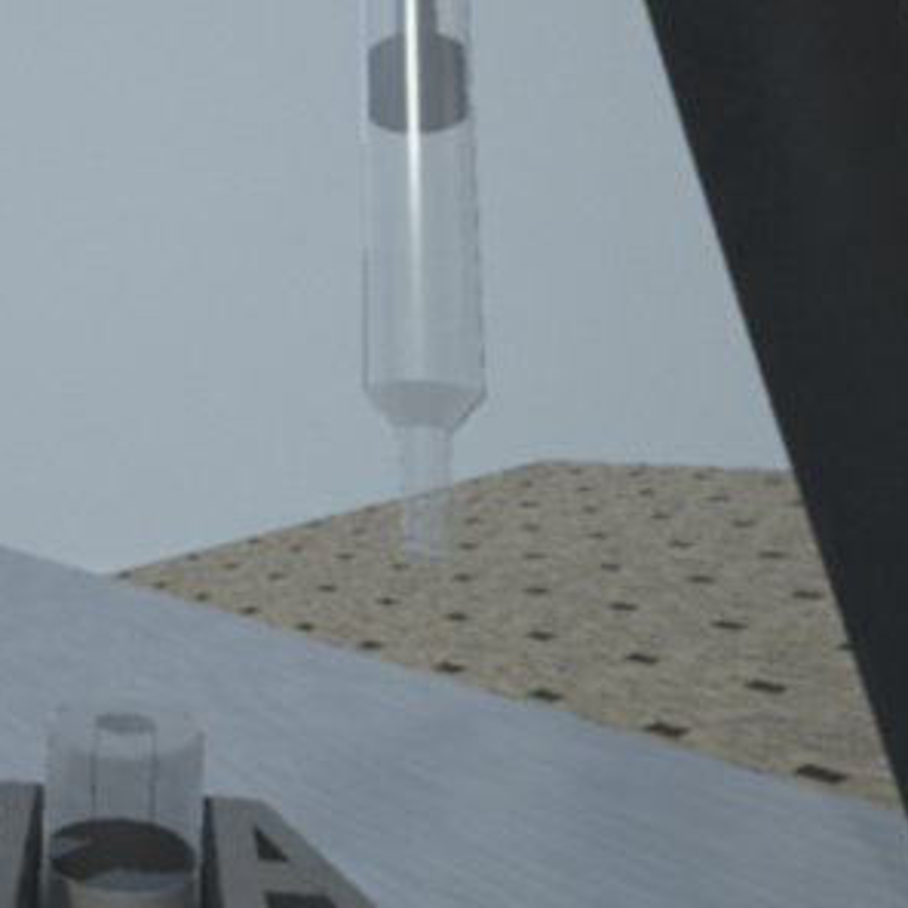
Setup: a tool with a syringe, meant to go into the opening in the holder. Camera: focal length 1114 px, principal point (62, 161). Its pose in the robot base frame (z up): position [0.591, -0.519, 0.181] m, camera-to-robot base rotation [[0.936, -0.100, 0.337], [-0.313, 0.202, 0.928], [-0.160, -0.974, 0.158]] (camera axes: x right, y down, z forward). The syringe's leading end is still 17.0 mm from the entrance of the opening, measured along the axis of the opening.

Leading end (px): (426, 552)
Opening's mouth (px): (125, 723)
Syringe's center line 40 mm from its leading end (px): (416, 89)
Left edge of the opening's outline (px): (95, 720)
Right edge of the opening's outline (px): (155, 726)
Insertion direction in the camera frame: [-0.04, 0.99, -0.13]
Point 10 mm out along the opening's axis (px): (129, 599)
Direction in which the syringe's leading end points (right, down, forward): [-0.11, 0.91, -0.39]
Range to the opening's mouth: 10.5 cm
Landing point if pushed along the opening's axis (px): (426, 788)
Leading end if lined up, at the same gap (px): (132, 514)
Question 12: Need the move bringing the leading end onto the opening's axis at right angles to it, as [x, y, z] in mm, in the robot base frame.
[-17.1, 16.6, 4.8]
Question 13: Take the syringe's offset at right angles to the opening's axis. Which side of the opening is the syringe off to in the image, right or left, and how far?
Right, 23 mm
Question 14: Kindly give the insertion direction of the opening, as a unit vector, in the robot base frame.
[-0.18, 0.09, -0.98]
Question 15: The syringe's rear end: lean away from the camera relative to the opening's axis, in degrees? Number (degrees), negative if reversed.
16
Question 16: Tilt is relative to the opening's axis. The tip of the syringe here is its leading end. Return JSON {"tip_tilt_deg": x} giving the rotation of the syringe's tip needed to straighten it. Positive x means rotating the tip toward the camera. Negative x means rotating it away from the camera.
{"tip_tilt_deg": -16}
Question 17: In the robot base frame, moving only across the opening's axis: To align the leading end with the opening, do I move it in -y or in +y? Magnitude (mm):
+y, 17 mm
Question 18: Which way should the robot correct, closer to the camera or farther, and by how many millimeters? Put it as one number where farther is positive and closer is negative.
+6 mm
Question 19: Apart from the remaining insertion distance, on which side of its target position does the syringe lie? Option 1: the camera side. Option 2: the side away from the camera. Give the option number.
1
